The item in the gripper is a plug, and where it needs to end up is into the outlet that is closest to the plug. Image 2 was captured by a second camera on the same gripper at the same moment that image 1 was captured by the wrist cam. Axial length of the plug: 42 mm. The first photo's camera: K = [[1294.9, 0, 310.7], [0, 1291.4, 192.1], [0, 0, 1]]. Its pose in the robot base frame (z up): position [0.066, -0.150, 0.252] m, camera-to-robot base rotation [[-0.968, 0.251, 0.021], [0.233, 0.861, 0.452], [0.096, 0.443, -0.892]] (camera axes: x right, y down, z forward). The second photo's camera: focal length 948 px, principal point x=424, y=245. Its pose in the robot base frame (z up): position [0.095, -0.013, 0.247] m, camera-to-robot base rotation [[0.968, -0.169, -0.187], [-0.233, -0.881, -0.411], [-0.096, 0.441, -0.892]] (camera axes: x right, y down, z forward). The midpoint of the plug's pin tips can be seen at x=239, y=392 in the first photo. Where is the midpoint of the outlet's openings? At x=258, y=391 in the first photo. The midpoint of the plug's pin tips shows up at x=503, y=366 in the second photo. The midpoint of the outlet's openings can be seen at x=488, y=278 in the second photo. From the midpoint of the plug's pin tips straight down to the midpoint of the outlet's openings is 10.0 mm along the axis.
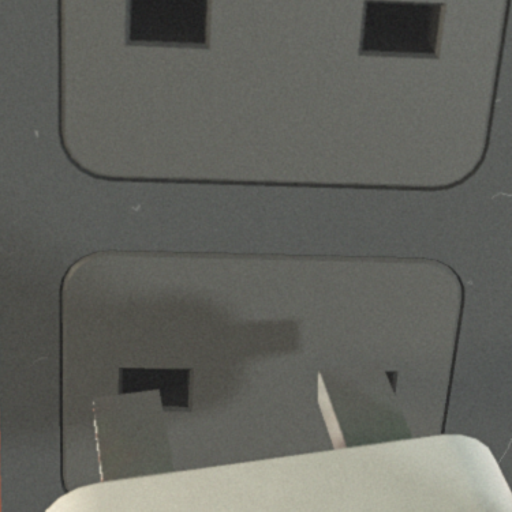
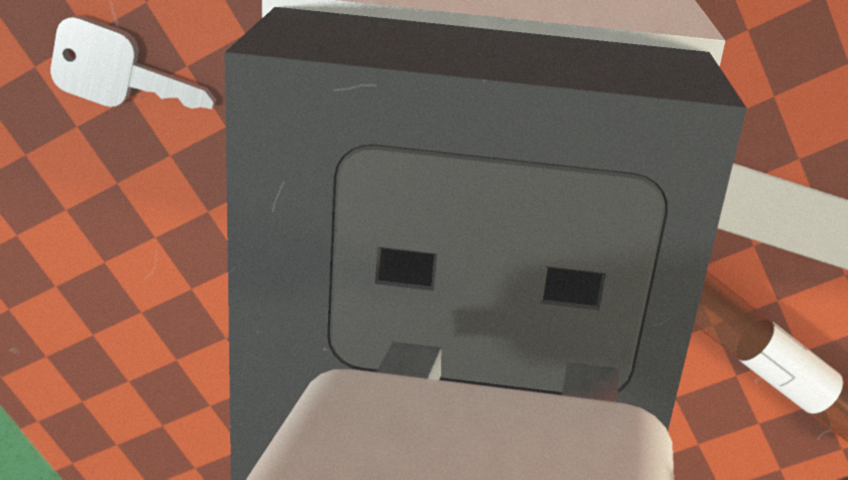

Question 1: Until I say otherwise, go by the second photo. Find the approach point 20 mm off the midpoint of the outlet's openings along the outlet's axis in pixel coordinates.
x=482, y=362
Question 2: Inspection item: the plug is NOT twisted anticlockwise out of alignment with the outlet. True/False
False
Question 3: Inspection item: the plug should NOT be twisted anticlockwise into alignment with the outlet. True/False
True
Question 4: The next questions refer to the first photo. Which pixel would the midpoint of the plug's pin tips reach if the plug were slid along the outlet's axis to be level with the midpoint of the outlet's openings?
x=234, y=337
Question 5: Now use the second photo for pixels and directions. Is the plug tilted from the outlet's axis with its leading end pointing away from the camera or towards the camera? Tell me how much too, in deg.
away, 4°
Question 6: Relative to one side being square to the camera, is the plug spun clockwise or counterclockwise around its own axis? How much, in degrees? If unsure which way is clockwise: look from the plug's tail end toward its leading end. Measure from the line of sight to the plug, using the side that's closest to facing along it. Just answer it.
counterclockwise, 12°
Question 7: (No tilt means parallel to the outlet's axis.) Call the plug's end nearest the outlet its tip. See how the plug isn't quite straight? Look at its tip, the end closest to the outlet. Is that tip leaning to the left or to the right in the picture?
Right
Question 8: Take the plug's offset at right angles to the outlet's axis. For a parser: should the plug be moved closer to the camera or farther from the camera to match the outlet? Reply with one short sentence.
It should be moved closer to the camera.
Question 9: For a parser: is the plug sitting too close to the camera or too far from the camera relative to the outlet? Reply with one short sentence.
It is too far from the camera.
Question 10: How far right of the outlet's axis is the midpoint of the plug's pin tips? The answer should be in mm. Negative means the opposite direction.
2.5
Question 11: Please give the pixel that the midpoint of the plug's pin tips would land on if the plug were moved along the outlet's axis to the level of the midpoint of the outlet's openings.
x=504, y=325
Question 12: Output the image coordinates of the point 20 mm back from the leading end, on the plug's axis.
x=476, y=456
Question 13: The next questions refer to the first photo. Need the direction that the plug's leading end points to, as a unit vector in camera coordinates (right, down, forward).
[-0.22, -0.50, 0.84]
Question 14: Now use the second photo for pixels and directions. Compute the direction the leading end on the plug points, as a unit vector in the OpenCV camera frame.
[0.22, -0.36, 0.91]
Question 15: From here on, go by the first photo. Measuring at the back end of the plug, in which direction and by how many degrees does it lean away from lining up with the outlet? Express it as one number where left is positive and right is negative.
-7°
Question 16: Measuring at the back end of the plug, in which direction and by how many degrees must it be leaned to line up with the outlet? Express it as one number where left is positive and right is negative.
+7°
